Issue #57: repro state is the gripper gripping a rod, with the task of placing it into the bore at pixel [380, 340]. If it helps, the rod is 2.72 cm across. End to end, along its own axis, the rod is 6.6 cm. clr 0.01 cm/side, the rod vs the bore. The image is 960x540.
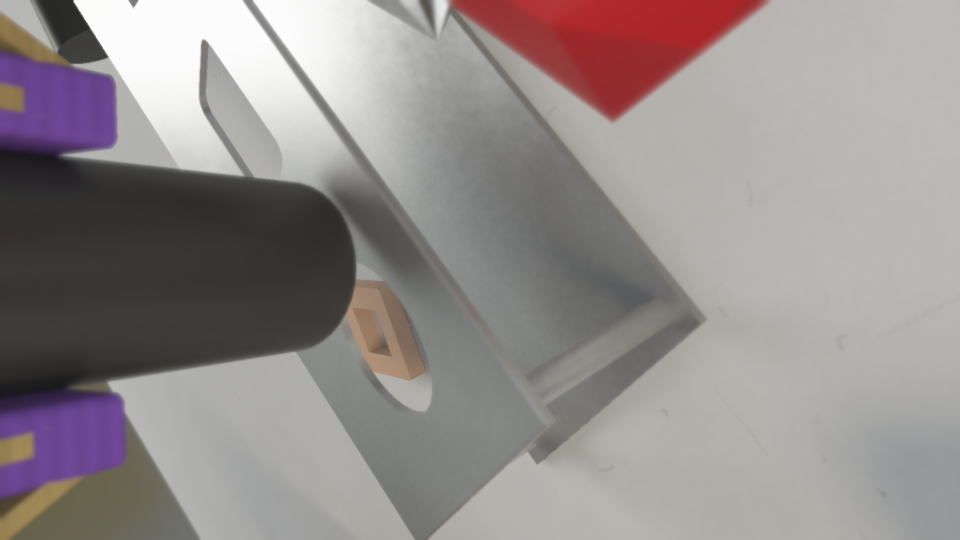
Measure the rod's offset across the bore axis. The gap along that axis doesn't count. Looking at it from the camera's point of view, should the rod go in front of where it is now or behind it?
front
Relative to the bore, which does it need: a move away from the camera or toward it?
toward
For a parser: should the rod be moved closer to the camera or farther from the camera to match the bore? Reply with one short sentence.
It should be moved closer to the camera.
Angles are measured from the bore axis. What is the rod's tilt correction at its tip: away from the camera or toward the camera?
The tip needs 32° toward the camera.
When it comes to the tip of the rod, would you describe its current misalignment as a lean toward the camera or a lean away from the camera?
Away
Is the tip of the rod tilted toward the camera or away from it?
away
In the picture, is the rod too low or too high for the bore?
It's too high in the picture.
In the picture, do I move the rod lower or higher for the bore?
Move it lower in the picture.
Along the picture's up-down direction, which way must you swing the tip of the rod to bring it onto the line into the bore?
Upward
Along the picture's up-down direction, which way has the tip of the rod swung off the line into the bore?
Downward
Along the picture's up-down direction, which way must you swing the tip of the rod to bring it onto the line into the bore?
Upward
